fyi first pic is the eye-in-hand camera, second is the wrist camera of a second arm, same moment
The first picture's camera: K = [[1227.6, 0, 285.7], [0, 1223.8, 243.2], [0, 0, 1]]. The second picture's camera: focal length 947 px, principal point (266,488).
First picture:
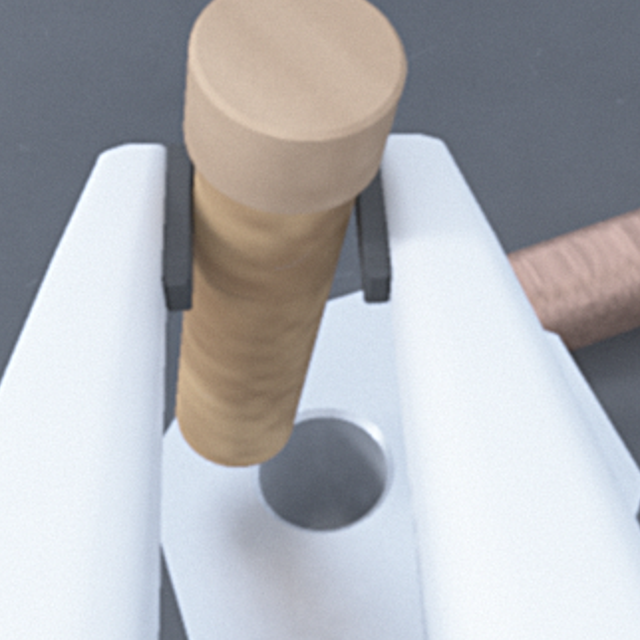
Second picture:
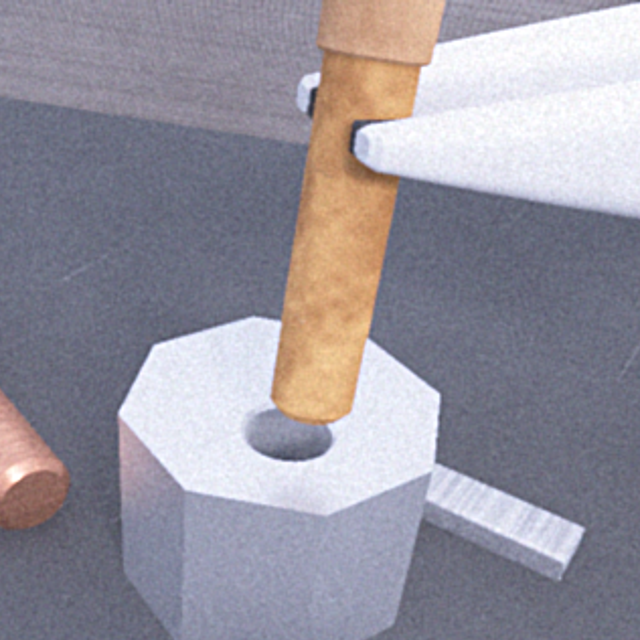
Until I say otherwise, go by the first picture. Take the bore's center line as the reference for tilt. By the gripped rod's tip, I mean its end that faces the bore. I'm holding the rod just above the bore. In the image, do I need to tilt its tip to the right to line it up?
Yes

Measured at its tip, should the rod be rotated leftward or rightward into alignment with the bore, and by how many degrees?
Rightward, 10°

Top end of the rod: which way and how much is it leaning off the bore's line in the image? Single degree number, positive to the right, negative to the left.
10°

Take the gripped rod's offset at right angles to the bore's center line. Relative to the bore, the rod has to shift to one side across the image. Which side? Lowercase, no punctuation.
right

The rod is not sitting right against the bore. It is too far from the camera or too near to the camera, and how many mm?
Too far from the camera, by 2.1 mm.

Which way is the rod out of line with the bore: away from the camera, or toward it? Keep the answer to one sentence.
It is out of line away from the camera.

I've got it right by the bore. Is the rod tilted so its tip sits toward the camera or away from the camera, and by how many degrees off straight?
Tip away from the camera, 9°

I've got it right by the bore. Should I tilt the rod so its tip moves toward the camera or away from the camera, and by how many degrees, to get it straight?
Tip toward the camera, 9°

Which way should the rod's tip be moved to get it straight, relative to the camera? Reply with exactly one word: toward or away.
toward
